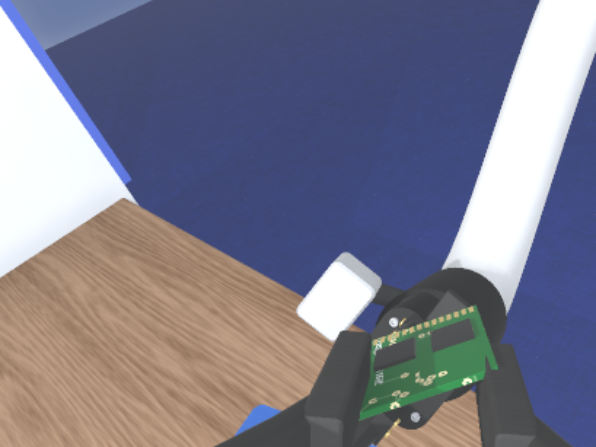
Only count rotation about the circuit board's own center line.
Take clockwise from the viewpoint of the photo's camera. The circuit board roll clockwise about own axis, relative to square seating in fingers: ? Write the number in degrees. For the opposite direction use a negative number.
-24
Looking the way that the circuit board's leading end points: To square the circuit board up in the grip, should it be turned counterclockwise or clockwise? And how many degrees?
24 degrees clockwise
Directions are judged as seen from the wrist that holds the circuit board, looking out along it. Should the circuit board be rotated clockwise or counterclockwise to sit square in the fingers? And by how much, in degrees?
24 degrees clockwise
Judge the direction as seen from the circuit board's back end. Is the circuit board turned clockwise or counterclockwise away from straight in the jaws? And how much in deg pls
24 degrees counterclockwise
